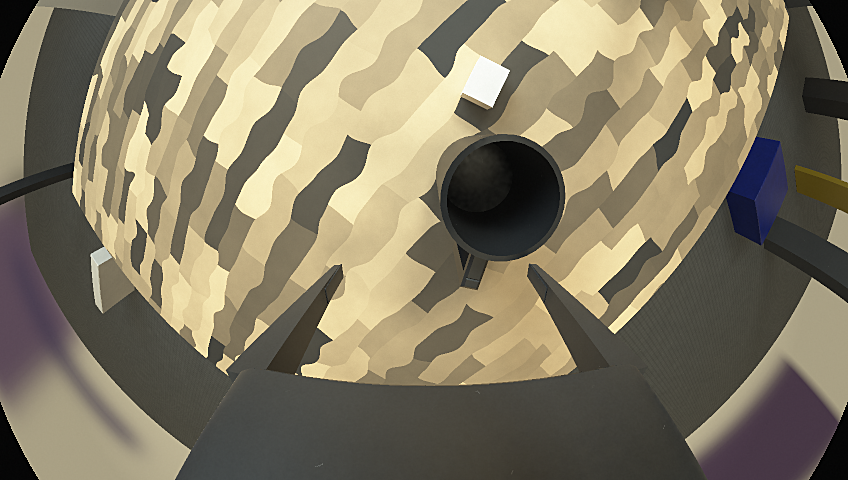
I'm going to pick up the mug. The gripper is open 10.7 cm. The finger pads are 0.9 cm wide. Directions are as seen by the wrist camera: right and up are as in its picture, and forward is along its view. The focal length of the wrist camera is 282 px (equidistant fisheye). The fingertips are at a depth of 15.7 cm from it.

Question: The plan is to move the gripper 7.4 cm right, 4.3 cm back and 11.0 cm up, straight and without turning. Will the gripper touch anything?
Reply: No.

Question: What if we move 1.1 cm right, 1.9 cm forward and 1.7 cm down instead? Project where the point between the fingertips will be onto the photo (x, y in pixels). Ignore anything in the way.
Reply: [451, 295]

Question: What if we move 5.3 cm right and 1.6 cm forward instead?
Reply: [518, 267]
